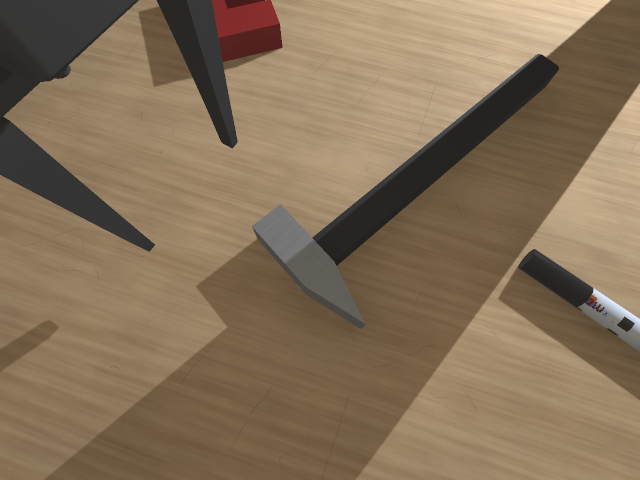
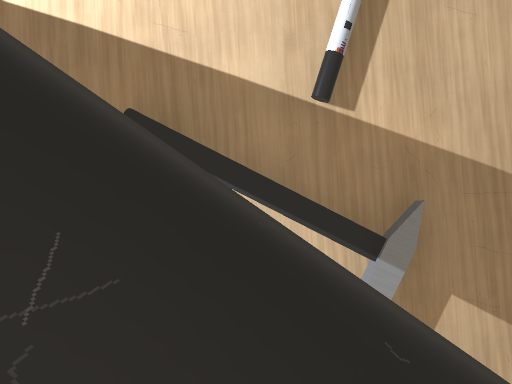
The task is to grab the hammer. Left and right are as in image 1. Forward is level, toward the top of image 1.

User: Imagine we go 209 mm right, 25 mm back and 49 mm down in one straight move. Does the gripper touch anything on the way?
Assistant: No.
